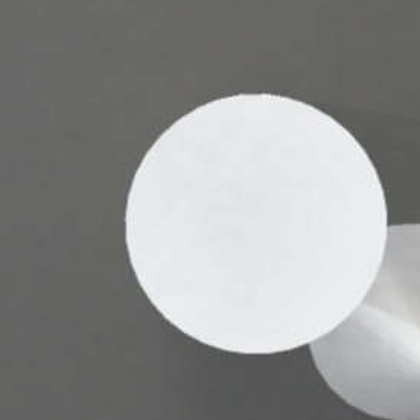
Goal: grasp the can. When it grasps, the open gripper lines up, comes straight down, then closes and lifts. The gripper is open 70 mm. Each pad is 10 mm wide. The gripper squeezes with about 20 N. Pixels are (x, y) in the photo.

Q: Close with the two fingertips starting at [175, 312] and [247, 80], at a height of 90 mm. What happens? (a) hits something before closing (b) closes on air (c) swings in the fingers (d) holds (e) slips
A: d
